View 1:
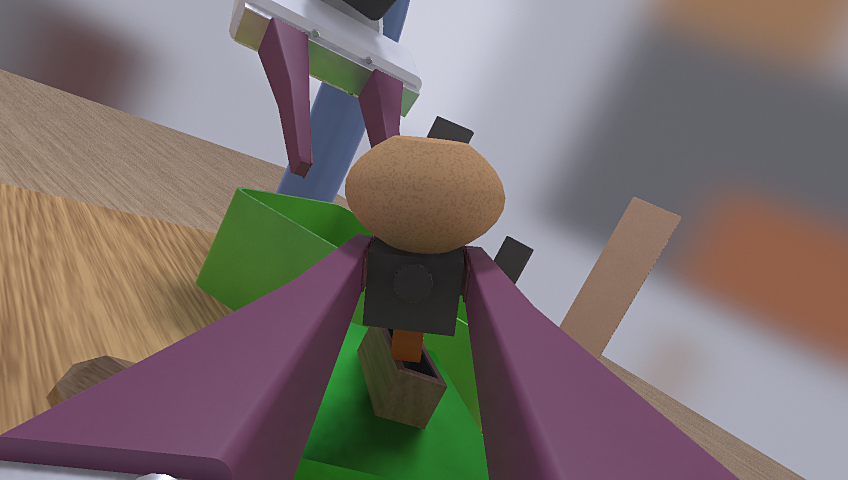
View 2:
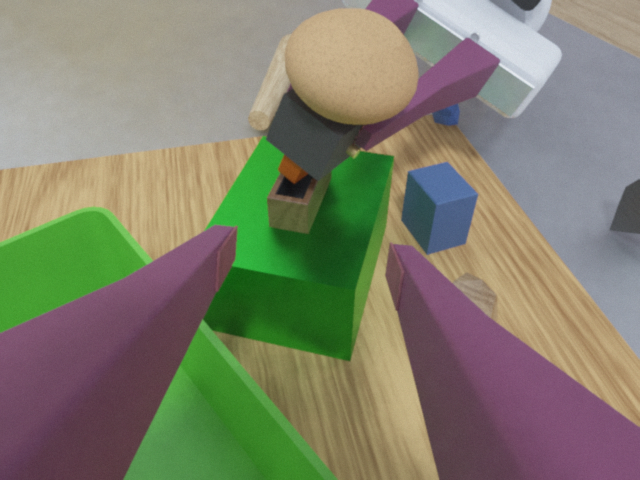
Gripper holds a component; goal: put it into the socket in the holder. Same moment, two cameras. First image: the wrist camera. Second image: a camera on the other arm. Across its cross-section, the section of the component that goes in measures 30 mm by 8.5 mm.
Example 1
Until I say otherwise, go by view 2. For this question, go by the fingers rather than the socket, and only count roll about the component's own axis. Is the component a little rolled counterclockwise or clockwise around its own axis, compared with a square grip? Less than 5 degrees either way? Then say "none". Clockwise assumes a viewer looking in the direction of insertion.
none

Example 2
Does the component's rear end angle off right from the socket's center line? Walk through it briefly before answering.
Leading end at (306, 163)
50 mm back along its center line: (357, 57)
If it were straight, that would be at (304, 42)
The difference has a component of 52.6 px right
At about 2.95 px/mm, that's 52.6 / 2.95 = 17.8 mm
Its rear end leans asin(17.8 / 50) = 21° that way, so its leading end points left
Answer: yes

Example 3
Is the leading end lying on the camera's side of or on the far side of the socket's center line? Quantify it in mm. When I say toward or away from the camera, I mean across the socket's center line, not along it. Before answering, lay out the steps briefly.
View 2: leading end at (306, 163), socket at (301, 171)
View 1: leading end at (409, 338), socket at (408, 346)
Let g be the gap along the axis, d the offset away from view 2's camera, and s the offset to the right in view 2
s ≈ 2.3 mm
In view 2 it looks 3.5 mm out along the axis: 0.81 g + 0.59 d = 3.5
In view 1 it looks 2.3 mm out along the axis: 0.94 g - 0.25 d - 0.22 s = 2.3
Solving: g = 3.3 mm, d = 1.3 mm
Answer: far side, 1.3 mm

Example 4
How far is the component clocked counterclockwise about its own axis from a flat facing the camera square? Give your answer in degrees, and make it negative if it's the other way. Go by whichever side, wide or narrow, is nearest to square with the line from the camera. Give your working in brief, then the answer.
Across its leading end, its midline runs from (298, 157) to (314, 169)
Square to the camera, that would run from (297, 158) to (315, 167)
So it's rolled about 19° clockwise
Answer: -19

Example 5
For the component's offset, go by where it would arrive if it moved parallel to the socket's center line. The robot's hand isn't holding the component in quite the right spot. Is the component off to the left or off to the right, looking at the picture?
It's off to the right.

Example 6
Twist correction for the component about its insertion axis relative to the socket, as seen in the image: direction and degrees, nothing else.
counterclockwise 19°

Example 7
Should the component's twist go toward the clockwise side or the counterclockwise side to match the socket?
counterclockwise

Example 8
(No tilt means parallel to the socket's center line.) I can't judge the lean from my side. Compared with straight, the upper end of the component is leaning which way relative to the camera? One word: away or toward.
toward
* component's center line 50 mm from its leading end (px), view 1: (426, 180)
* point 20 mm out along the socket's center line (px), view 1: (436, 292)
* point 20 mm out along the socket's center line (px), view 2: (299, 129)
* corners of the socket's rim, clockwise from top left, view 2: (299, 148), (323, 152), (302, 198), (276, 193)
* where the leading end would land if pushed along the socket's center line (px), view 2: (306, 169)
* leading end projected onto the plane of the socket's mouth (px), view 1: (404, 347)

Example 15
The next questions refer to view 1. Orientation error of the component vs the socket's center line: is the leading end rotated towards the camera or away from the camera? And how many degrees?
away, 10 degrees
